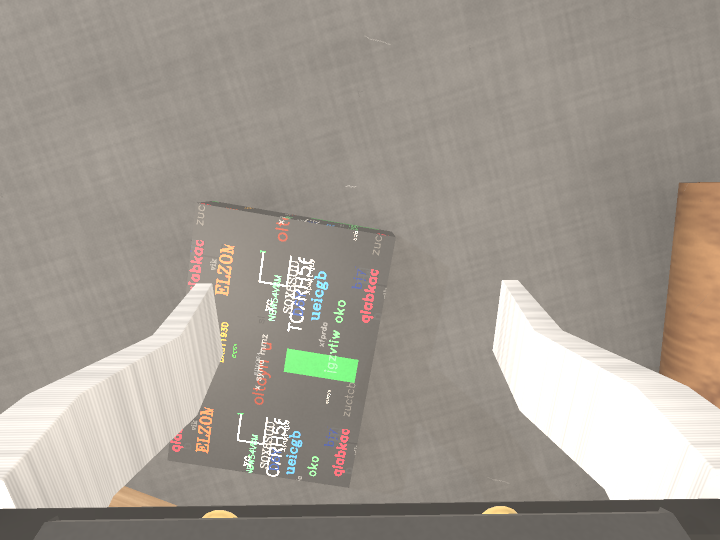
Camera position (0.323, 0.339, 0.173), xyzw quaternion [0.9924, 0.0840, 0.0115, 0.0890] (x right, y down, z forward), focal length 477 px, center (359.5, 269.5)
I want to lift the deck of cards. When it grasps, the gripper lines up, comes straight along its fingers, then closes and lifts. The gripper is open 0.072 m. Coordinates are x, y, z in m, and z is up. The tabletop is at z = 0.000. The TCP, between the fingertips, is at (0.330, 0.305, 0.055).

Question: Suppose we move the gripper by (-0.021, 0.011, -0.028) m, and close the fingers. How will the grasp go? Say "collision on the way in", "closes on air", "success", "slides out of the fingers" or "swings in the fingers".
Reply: closes on air

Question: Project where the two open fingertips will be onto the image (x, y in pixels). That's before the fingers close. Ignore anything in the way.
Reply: (180, 250) and (413, 248)

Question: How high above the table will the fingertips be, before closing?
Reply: 0.027 m
